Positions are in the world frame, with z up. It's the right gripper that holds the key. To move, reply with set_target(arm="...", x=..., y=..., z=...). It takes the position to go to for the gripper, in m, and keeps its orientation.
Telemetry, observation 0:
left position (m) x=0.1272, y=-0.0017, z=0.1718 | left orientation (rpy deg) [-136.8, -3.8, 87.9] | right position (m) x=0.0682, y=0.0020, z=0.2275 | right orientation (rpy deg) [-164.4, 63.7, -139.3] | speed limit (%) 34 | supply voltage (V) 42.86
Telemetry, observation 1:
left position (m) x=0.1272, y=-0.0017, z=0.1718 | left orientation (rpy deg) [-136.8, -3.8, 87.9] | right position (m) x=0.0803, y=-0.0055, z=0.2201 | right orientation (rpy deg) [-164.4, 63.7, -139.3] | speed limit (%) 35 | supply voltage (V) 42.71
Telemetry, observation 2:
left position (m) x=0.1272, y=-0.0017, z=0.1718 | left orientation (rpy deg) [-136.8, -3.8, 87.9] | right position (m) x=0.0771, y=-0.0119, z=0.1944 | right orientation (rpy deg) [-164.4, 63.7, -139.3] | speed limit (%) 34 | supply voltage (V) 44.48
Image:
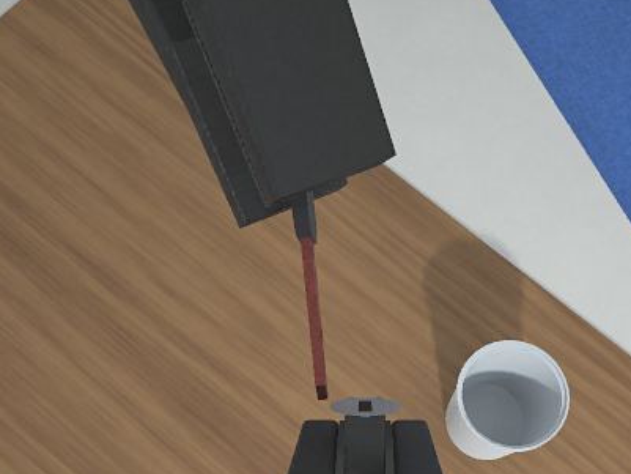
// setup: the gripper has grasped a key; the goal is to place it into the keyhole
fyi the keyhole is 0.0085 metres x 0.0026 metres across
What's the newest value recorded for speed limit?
34%
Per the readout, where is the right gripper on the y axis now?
-0.0119
